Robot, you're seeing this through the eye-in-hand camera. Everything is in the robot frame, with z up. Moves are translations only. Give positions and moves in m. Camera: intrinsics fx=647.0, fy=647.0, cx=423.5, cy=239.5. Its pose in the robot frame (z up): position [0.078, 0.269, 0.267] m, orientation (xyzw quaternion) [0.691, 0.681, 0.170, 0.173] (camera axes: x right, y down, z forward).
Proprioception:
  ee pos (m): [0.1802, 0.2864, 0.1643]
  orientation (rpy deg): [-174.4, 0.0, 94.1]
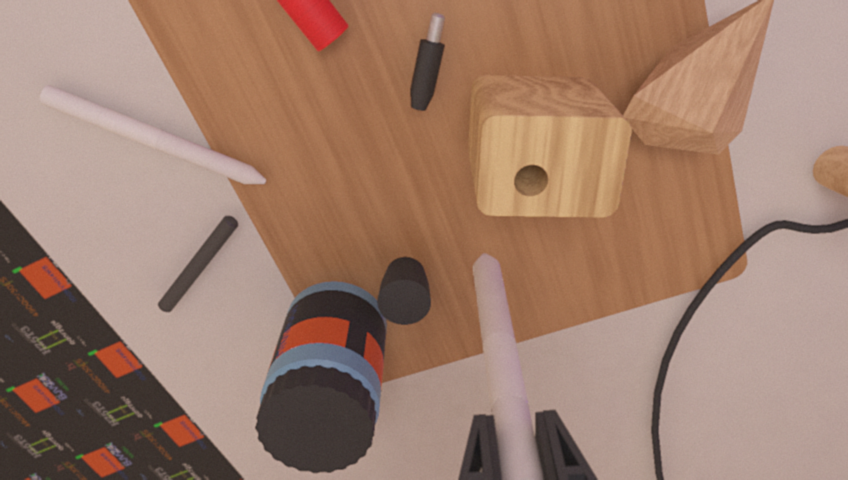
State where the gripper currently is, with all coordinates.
[0.1802, 0.2864, 0.1643]

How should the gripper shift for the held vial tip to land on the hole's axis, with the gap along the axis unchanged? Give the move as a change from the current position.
[-0.0139, 0.0184, 0.0000]
